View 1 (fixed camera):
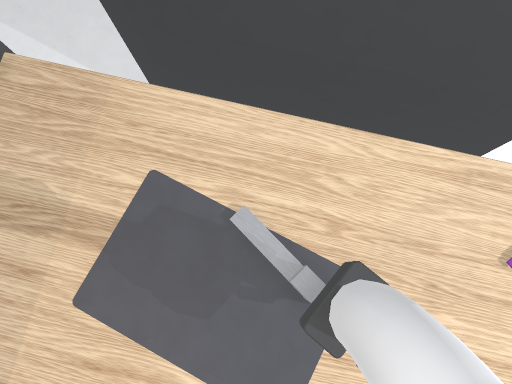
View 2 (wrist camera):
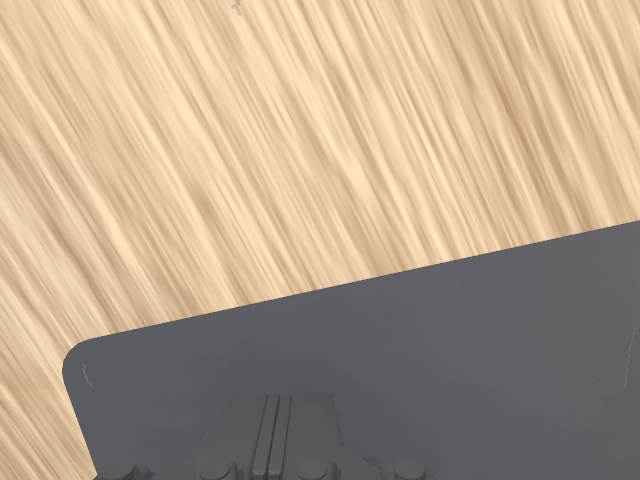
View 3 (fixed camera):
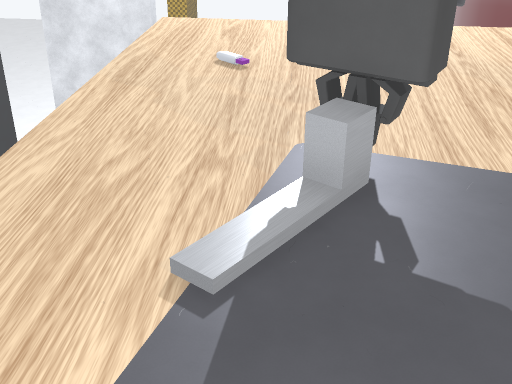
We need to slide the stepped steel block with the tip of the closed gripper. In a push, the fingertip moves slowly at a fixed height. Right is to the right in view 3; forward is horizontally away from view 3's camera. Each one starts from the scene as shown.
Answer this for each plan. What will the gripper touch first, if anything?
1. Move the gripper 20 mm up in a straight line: Nothing
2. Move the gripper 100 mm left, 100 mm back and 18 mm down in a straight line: The stepped steel block
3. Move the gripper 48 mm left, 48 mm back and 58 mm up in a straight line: The stepped steel block
